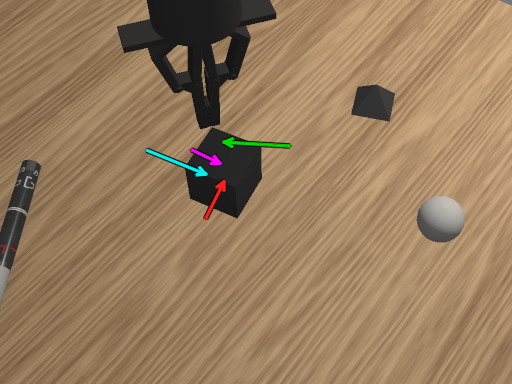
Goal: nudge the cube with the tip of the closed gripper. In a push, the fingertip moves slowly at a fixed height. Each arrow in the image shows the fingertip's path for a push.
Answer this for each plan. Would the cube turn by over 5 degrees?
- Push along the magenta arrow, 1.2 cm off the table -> Yes
